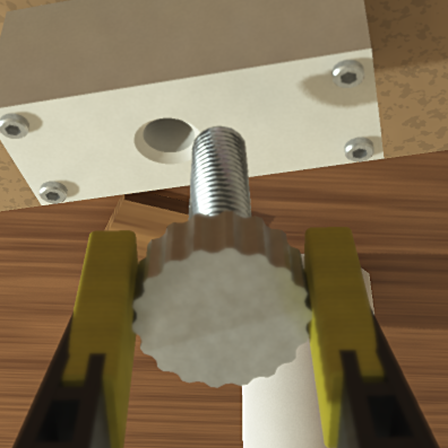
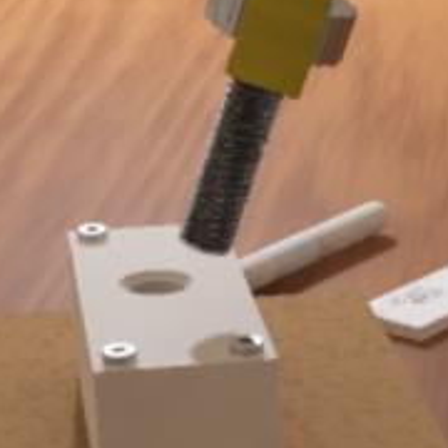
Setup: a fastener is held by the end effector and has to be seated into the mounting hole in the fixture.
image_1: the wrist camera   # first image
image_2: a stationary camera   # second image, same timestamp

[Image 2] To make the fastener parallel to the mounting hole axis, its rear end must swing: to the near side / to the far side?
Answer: far side
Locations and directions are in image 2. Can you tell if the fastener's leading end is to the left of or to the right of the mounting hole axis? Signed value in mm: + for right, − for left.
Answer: 10.5
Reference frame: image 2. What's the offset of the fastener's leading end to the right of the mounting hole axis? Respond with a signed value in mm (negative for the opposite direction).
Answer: 10.5
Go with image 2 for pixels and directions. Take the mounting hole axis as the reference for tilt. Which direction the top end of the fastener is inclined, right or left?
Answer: It is inclined to the right.
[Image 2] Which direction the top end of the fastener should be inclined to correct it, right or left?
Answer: It should be inclined to the left.
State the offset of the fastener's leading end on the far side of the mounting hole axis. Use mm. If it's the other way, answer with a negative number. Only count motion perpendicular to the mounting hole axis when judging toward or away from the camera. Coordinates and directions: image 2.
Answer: -13.4
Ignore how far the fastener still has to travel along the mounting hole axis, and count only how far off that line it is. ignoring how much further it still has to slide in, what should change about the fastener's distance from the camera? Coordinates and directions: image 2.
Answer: make it farther
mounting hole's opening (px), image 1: [168, 141]
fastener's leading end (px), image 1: [219, 148]
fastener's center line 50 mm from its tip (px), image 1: [221, 294]
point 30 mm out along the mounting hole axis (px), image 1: [162, 246]
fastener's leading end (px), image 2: [203, 244]
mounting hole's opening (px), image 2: [156, 282]
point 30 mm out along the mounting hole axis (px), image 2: [149, 147]
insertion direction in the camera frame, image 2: [-0.01, 0.90, 0.44]
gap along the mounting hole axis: 12.8 mm
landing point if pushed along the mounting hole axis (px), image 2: [206, 301]
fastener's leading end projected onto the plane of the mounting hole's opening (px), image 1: [219, 106]
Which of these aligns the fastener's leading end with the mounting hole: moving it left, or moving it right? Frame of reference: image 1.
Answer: left
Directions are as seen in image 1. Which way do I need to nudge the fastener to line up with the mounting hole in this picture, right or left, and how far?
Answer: Left, 11.4 mm
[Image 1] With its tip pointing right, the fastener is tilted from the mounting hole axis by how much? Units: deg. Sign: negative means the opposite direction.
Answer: 0
